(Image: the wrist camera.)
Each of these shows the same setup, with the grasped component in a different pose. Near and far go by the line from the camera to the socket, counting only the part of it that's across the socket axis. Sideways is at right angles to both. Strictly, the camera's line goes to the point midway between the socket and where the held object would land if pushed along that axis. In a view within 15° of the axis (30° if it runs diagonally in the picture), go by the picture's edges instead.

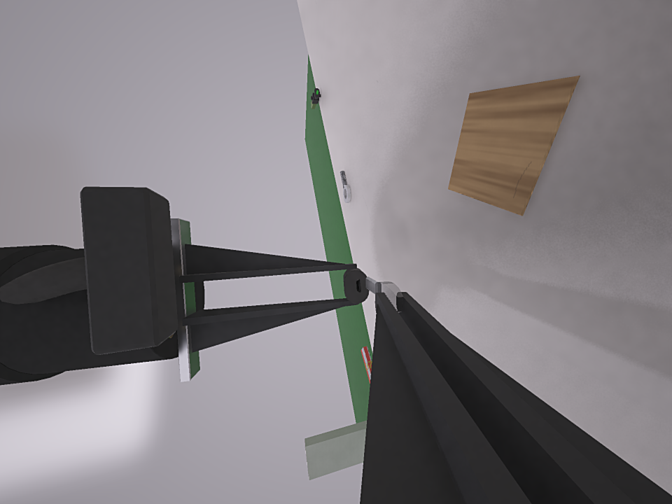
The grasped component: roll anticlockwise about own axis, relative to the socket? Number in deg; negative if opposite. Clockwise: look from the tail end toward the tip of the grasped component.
-3
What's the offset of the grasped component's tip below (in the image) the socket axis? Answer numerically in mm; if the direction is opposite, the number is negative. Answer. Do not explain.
-4
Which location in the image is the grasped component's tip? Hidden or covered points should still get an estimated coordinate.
(366, 282)
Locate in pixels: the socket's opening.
(358, 286)
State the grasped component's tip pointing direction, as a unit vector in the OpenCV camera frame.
[-0.21, -0.09, 0.97]
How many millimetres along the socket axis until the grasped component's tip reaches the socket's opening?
Can't tell exactly when looking along the axis: roughly 2 to 17 mm. A side view would settle it.

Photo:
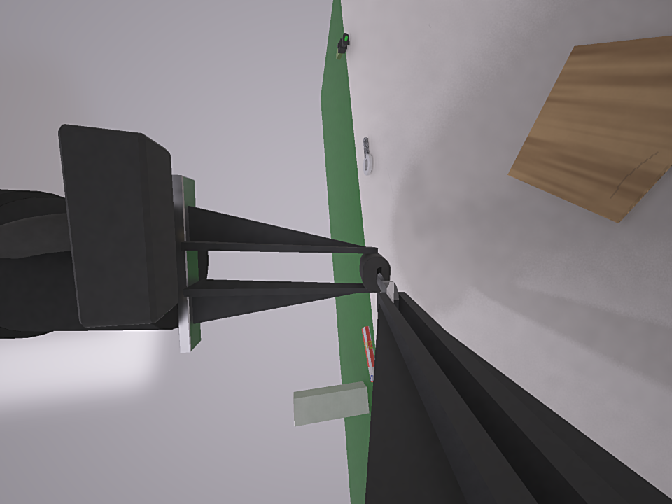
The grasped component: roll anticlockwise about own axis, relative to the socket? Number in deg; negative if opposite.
4
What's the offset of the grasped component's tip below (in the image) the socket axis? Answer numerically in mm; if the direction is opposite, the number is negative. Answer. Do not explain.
3
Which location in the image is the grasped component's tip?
(378, 278)
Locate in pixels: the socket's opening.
(379, 274)
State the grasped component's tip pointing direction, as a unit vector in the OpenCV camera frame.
[0.01, -0.17, 0.99]
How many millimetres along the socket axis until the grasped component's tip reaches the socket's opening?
0 mm

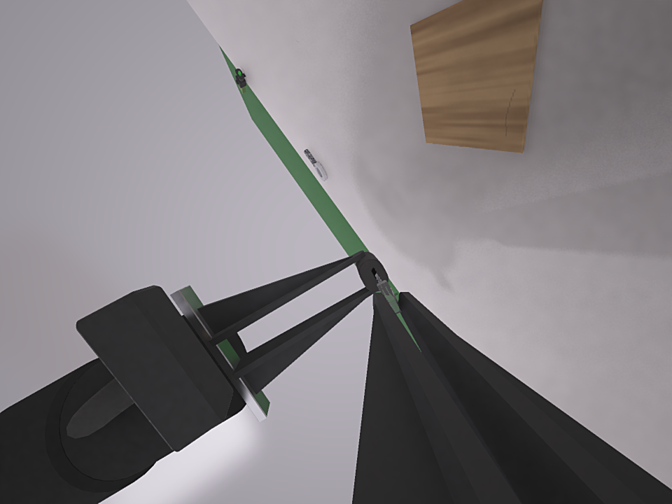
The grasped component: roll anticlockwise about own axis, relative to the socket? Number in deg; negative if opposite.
0
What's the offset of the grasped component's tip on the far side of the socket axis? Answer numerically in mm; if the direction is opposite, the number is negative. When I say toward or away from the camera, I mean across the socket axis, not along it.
0
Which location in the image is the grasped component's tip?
(378, 278)
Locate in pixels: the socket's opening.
(375, 274)
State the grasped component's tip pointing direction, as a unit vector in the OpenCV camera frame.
[0.01, -0.17, 0.99]
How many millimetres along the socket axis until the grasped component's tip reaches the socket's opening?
10 mm

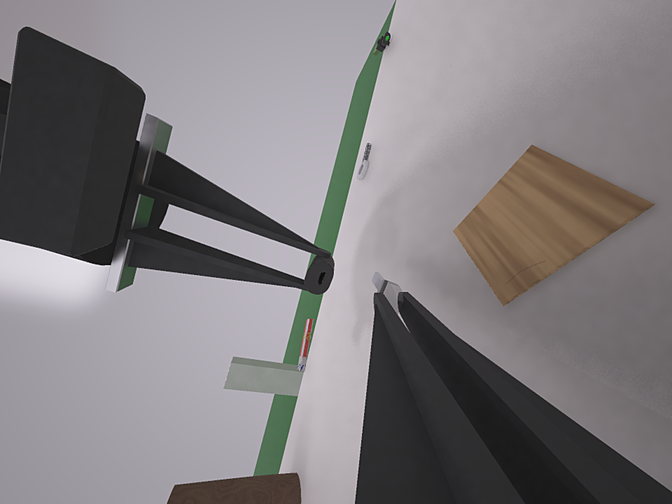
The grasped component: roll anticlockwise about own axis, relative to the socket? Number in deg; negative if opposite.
1
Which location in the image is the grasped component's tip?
(374, 277)
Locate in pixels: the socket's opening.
(321, 278)
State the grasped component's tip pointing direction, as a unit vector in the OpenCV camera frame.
[-0.07, -0.21, 0.97]
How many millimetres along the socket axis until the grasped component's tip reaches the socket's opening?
6 mm

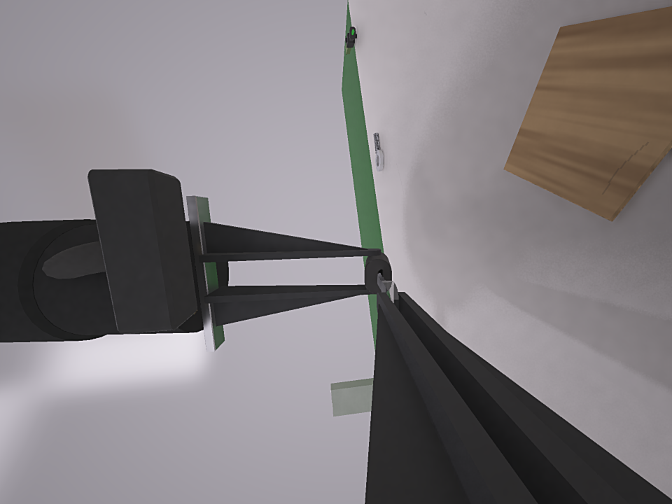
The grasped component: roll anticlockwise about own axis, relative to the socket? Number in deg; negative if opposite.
0
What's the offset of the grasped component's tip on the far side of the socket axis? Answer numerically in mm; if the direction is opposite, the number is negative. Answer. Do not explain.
1
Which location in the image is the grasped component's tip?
(378, 278)
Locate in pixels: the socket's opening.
(380, 276)
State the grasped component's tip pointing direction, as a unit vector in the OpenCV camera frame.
[0.01, -0.17, 0.99]
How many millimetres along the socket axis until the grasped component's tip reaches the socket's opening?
Can't tell exactly when looking along the axis: roughly 0 to 5 mm. A side view would settle it.

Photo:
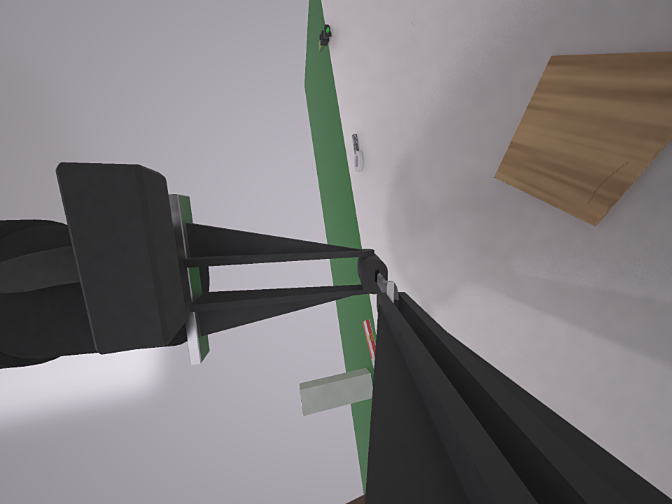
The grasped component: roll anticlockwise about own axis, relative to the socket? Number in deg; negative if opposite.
0
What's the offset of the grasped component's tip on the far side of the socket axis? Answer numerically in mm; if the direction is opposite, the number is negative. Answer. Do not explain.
0
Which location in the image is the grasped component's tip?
(378, 278)
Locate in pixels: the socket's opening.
(377, 276)
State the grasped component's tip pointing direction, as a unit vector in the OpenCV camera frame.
[0.01, -0.17, 0.99]
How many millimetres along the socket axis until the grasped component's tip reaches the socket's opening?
5 mm

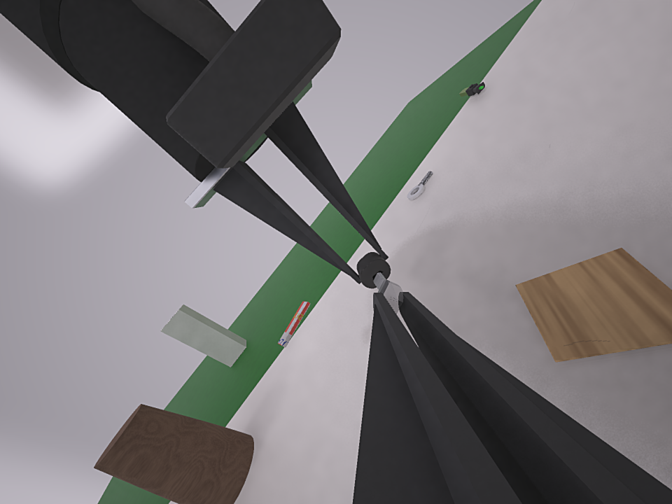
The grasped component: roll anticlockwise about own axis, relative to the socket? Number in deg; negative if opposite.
22
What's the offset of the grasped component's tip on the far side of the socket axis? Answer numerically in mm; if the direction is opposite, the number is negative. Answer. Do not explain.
-5
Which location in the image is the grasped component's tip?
(376, 277)
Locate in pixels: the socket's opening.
(377, 275)
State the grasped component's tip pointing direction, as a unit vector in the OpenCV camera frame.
[-0.03, -0.20, 0.98]
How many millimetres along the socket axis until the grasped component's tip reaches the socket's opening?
17 mm

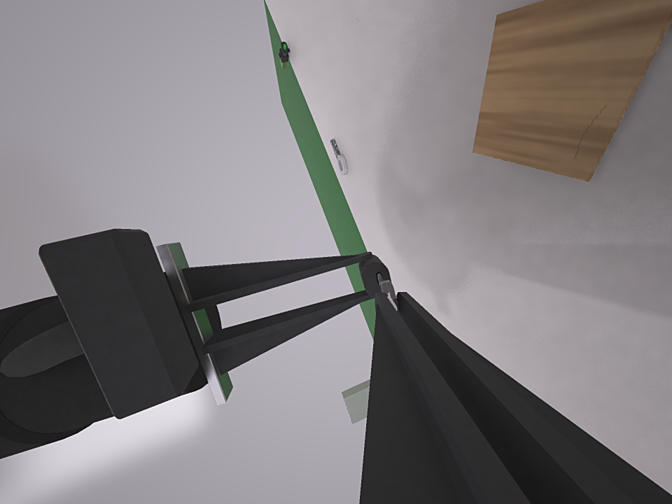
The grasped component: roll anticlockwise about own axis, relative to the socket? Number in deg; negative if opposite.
0
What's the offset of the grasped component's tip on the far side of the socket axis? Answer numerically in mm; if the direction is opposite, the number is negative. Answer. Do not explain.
0
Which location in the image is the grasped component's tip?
(379, 279)
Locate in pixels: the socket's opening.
(379, 279)
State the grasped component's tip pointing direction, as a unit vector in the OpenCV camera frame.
[0.03, -0.16, 0.99]
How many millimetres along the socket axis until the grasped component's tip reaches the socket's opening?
1 mm
